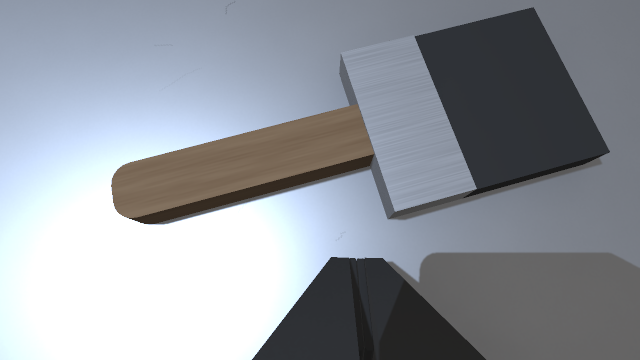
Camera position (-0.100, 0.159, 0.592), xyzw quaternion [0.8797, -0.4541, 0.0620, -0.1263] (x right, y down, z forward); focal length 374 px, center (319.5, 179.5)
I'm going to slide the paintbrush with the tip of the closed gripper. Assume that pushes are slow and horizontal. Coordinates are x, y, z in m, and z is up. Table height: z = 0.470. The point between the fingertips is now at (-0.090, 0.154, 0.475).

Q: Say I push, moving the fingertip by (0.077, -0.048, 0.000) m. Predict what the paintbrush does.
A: It slides along with almost no turn.

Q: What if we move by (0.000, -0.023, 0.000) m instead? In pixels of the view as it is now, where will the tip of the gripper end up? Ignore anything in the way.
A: (420, 316)
